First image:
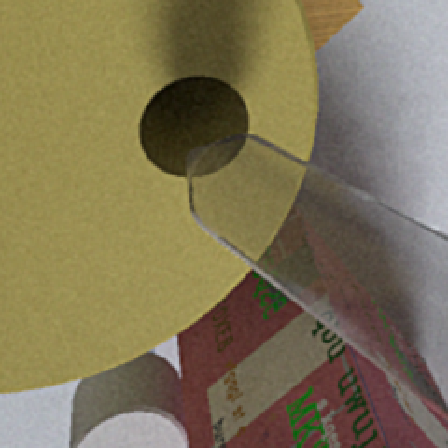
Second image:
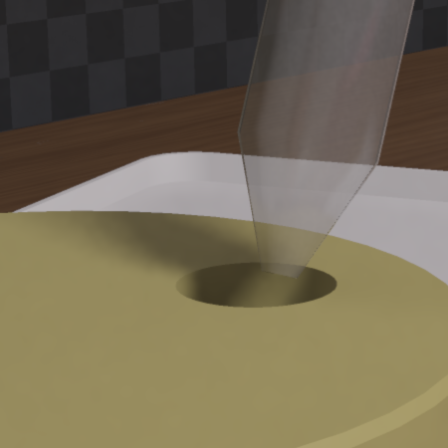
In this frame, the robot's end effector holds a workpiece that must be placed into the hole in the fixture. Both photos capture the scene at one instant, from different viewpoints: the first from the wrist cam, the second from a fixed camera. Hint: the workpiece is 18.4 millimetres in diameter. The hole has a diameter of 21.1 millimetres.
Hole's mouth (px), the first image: [195, 127]
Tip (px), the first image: [196, 159]
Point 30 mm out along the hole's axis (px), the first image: [210, 205]
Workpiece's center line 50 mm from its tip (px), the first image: [343, 253]
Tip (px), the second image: [279, 274]
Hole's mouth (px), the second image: [256, 283]
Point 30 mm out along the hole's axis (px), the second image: [253, 53]
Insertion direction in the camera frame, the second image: [0.01, 0.96, 0.29]
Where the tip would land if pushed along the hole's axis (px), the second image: [279, 293]
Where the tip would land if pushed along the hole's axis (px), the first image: [195, 153]
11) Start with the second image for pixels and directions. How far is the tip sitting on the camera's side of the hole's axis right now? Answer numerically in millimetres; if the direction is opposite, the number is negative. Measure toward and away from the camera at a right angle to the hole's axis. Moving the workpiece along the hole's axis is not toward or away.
+4.7
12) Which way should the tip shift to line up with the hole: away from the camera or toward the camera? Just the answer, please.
Away
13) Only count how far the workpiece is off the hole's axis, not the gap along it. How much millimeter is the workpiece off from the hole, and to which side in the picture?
3.0 mm to the right
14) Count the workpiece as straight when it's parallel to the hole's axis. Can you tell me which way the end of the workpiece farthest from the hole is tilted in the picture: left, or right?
Right
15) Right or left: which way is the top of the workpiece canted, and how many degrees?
Right, 13 degrees
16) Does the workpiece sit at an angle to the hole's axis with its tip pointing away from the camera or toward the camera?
Toward
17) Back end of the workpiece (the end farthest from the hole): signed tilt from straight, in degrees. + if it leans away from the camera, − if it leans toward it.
17°
